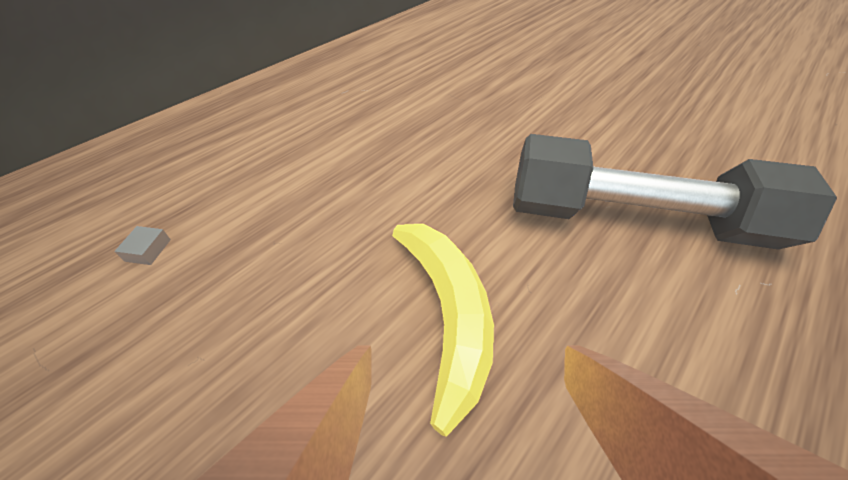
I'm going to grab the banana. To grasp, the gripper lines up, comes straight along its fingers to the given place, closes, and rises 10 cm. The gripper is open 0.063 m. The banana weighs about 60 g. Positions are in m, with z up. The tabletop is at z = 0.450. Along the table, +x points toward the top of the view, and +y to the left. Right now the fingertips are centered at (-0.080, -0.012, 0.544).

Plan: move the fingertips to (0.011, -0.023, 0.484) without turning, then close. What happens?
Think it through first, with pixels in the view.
Open fingertips: (414, 258) and (519, 258)
Their height above the table: 0.034 m
Way in: clear.
Between the pads: nothing. They close 0.006 m to the side of it.
Answer: The fingers miss it, and close on air.

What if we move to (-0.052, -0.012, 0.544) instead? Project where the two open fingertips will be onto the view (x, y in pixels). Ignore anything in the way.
(378, 292) and (546, 292)

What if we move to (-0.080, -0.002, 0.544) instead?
(340, 364) and (533, 364)

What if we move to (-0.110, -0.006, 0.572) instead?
(319, 447) and (605, 448)

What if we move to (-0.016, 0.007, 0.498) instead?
(356, 282) and (476, 282)
